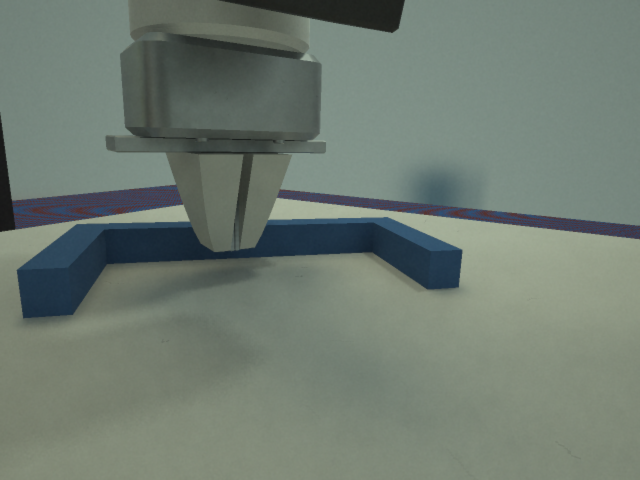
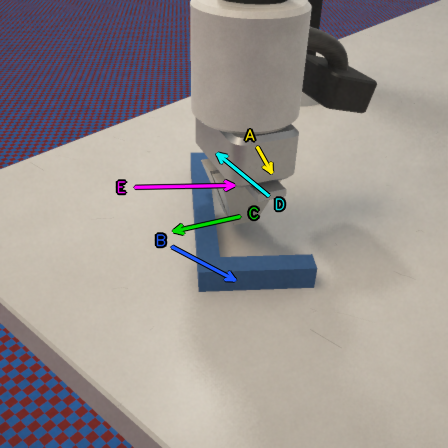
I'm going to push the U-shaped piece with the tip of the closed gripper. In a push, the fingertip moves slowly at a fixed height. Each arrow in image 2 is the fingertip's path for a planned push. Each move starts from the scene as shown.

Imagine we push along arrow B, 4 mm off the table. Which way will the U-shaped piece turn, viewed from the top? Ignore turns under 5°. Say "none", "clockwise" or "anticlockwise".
anticlockwise

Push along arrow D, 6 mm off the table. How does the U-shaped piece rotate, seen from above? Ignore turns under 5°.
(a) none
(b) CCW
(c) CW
b

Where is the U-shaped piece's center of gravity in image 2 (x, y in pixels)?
(224, 210)
